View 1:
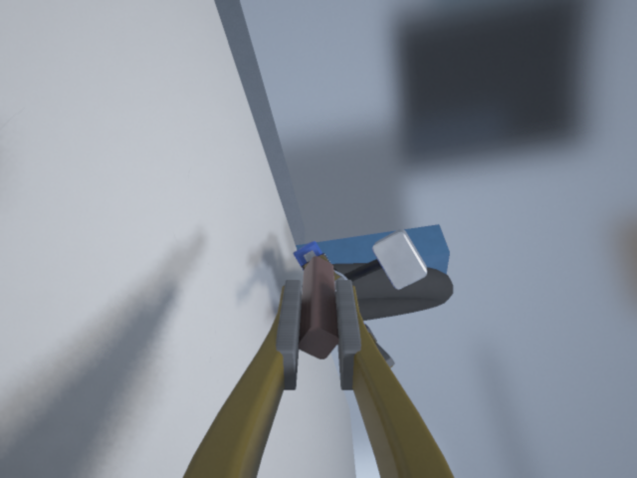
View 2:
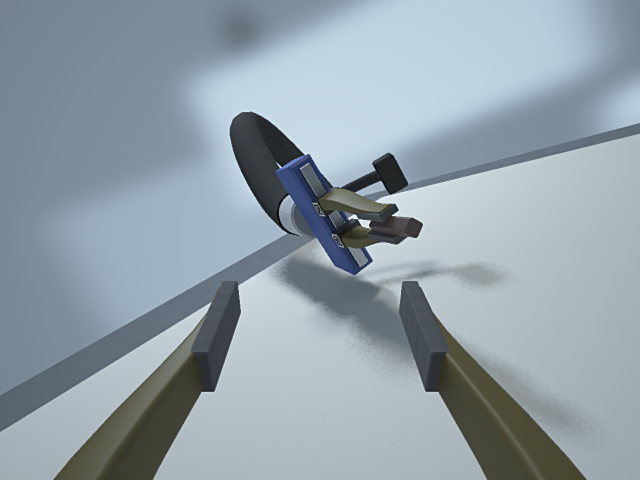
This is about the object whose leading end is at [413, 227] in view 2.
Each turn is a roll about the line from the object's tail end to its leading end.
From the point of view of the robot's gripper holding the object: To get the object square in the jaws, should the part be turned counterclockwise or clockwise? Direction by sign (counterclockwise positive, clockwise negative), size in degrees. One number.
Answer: 31
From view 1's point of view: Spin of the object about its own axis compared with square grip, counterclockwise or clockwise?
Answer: Clockwise
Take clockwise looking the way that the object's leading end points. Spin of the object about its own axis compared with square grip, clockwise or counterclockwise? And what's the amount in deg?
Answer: 31 degrees clockwise
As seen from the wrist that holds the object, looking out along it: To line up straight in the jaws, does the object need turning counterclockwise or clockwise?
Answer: Counterclockwise
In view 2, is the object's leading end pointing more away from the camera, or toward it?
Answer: Toward
